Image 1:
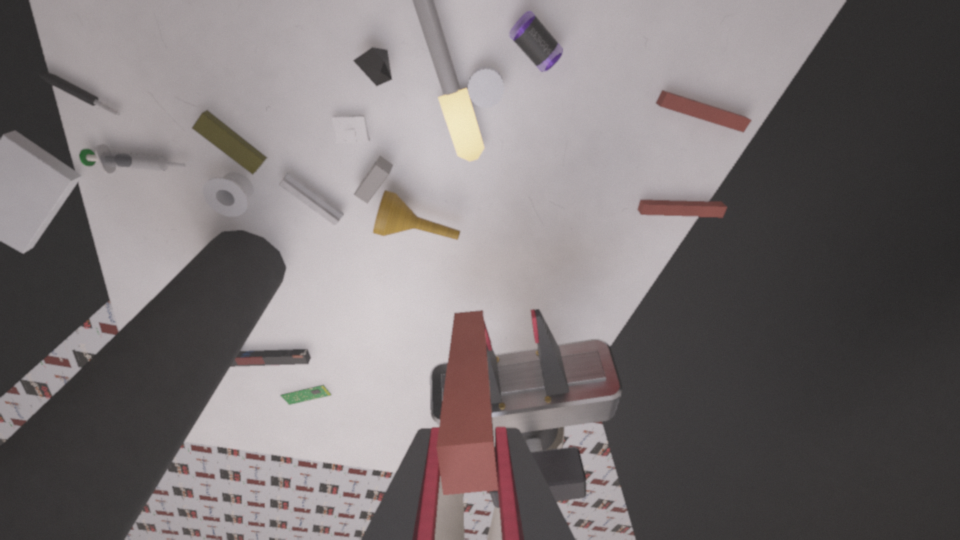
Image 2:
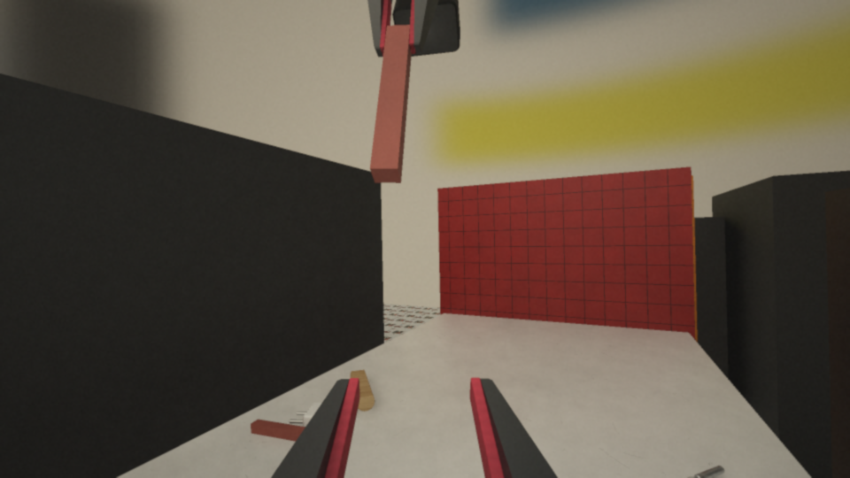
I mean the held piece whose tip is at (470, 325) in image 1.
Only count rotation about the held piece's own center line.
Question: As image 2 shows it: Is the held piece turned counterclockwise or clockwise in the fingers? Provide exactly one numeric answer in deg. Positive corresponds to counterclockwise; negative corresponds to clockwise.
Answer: -6
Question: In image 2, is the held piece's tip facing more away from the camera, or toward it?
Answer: toward
